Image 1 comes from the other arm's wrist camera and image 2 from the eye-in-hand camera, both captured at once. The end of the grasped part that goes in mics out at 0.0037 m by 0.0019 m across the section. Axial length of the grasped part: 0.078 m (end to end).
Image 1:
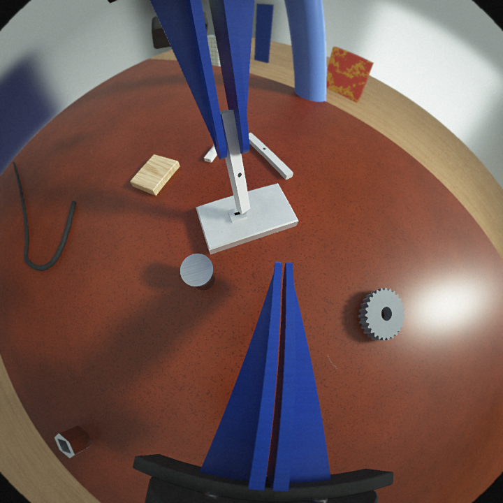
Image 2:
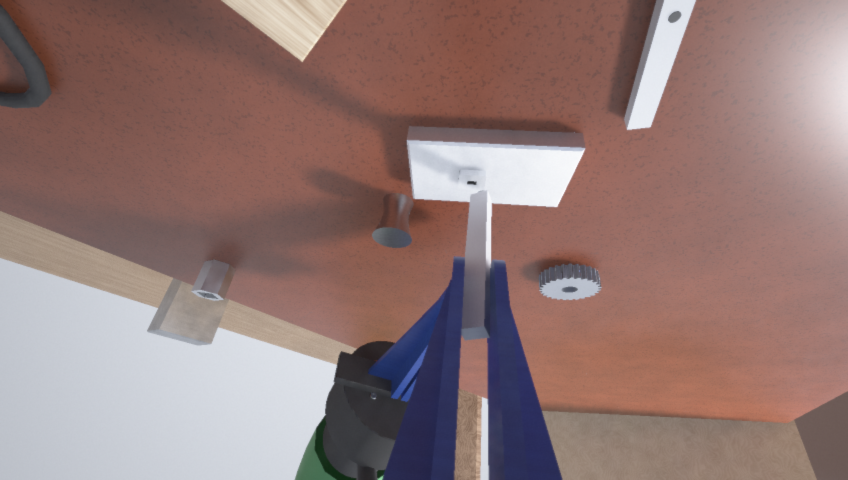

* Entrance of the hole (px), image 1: (237, 213)
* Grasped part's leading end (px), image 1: (244, 214)
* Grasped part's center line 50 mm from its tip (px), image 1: (232, 155)
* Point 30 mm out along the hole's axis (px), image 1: (235, 189)
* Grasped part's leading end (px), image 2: (481, 191)
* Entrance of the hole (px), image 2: (471, 182)
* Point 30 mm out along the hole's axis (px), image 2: (469, 238)
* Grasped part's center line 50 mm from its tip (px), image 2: (477, 267)
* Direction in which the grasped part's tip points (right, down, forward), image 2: [0.15, -0.65, 0.74]
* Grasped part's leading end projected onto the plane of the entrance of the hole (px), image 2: (481, 188)
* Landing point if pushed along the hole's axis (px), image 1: (244, 215)
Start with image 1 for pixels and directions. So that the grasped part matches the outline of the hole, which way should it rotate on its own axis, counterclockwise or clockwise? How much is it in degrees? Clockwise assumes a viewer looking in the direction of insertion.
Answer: Can't tell exactly from this view: probably between 47 deg clockwise and 6 deg clockwise. I'd look again from closer, or from another side.
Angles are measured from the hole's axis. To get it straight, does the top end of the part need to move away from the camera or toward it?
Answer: Toward
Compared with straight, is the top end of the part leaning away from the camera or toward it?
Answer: Away
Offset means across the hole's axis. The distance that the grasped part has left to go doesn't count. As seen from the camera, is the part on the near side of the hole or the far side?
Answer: near
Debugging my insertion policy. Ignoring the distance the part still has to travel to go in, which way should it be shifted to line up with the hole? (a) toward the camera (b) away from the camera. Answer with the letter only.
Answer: b
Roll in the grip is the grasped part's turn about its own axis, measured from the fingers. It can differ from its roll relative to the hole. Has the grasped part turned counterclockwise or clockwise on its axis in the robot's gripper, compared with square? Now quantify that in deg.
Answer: Unclear from this view: probably between 7 deg counterclockwise and 48 deg counterclockwise. I'd look again from closer, or from another side.
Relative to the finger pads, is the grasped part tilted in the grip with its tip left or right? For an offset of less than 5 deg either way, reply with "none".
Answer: none
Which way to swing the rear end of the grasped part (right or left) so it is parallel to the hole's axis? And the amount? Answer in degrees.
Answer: Right, 8 deg
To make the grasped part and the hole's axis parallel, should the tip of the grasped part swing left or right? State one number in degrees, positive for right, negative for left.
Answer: -8
